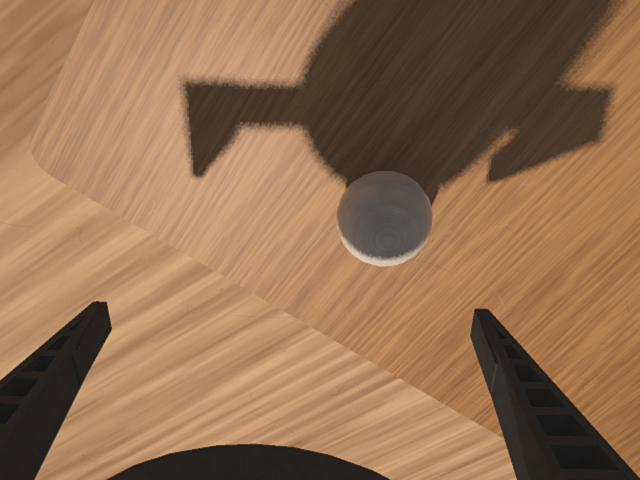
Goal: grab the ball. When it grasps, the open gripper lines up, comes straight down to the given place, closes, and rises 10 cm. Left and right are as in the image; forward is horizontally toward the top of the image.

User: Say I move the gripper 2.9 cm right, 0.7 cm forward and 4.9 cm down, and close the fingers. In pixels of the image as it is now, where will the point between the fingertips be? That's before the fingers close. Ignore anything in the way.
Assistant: (380, 222)

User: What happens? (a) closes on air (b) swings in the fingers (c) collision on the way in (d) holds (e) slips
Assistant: d

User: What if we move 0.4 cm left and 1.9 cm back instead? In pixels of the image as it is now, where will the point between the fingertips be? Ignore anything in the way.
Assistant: (278, 370)

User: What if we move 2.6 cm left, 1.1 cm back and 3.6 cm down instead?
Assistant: (224, 285)
